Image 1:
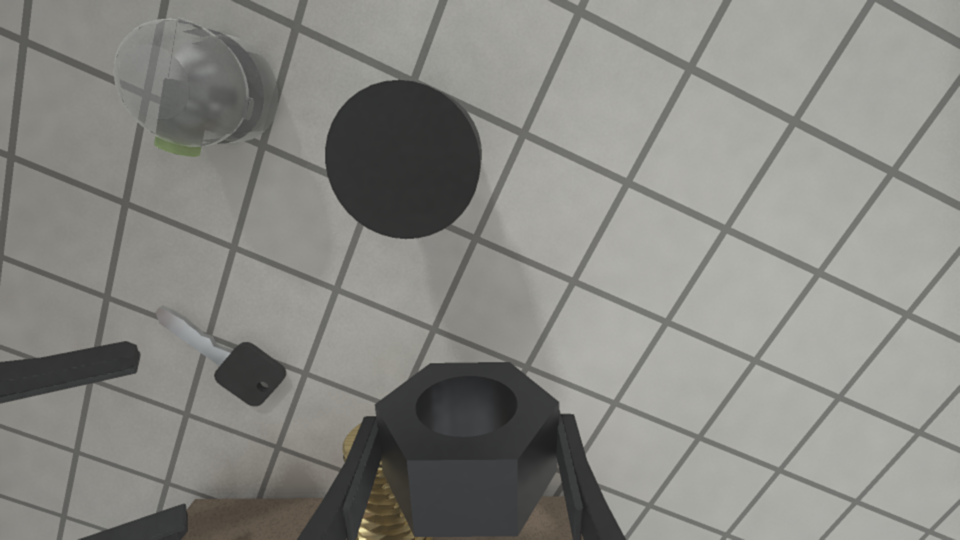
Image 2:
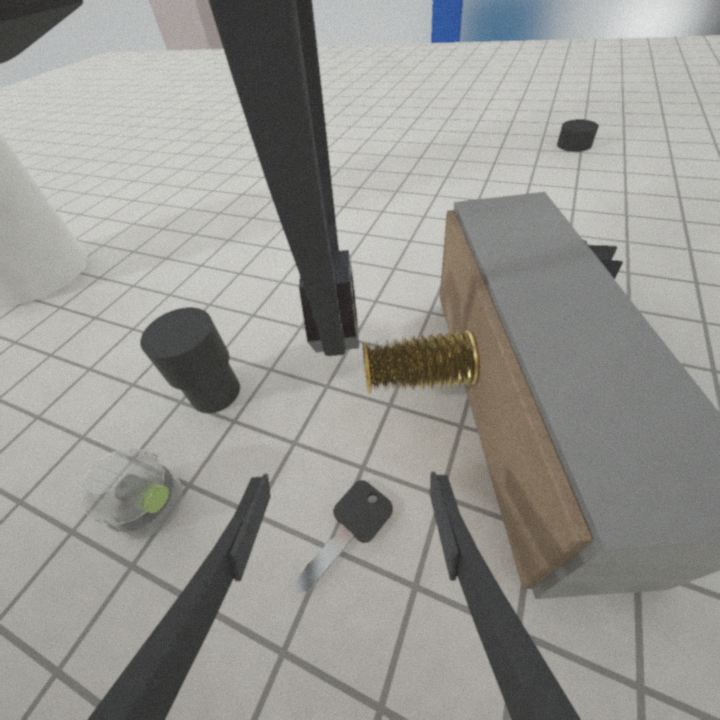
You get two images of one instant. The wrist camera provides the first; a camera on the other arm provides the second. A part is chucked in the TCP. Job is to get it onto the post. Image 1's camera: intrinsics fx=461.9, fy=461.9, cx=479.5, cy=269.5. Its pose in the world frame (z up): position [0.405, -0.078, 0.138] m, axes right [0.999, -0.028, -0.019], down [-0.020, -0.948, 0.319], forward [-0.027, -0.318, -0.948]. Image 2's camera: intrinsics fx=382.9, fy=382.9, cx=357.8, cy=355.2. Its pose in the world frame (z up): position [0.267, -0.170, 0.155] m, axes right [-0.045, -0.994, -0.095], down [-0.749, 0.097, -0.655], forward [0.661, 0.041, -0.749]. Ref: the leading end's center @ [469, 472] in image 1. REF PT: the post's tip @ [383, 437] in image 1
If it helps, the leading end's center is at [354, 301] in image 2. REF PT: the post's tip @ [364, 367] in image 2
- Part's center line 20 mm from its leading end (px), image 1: [466, 404]
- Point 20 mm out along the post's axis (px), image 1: [376, 377]
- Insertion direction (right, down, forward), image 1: [0.03, 0.95, 0.32]
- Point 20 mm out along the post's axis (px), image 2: [318, 372]
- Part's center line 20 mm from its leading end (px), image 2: [309, 305]
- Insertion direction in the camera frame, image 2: [0.99, -0.10, -0.04]
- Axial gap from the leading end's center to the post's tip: 0.002 m
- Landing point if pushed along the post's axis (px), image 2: [358, 300]
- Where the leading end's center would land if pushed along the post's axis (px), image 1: [469, 477]

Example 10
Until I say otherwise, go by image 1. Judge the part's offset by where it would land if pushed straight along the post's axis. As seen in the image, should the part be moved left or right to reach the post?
Left

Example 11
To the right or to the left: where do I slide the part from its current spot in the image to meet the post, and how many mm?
To the left, 22 mm

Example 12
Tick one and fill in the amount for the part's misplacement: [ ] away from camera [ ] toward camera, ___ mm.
Toward camera, 20 mm

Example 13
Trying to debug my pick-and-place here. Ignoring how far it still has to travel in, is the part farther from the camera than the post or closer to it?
Closer
